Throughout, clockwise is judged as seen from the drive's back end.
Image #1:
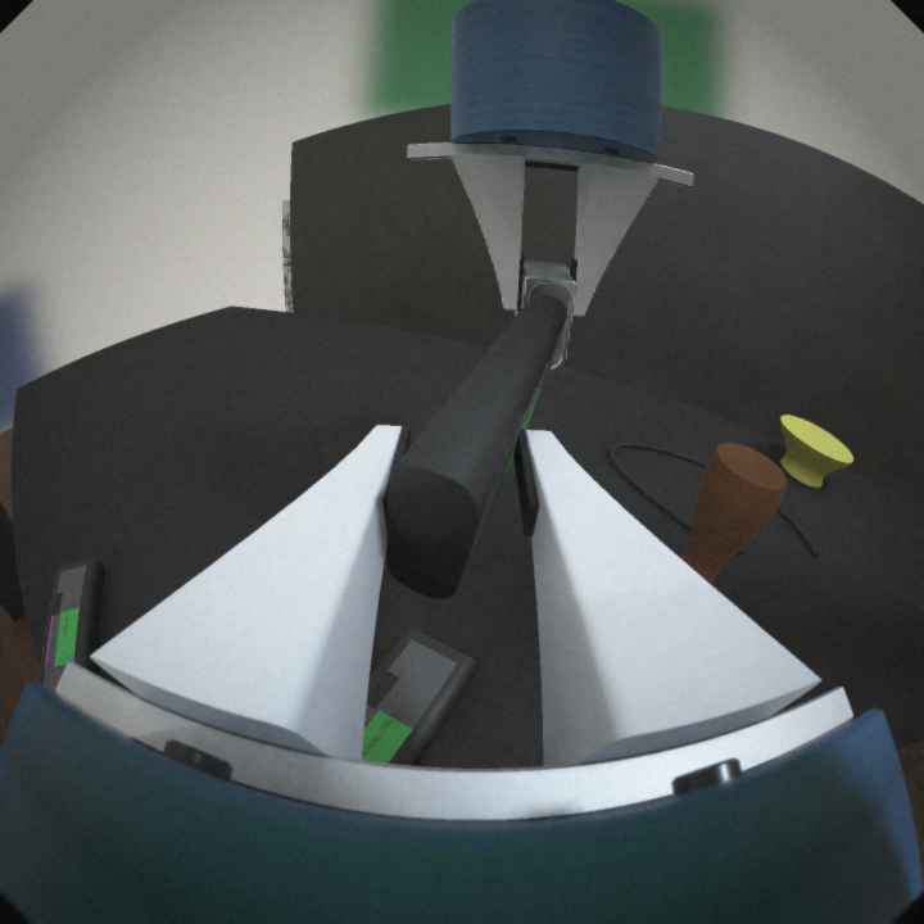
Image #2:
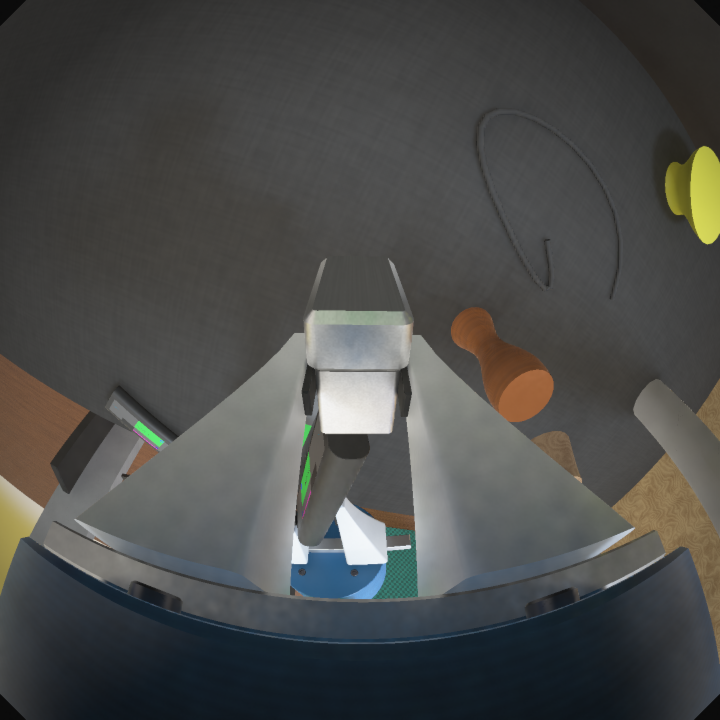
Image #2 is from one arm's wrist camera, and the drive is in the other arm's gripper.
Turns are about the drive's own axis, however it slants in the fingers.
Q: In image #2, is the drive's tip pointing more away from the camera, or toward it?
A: Toward
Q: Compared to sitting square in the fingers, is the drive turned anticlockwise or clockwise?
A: Clockwise
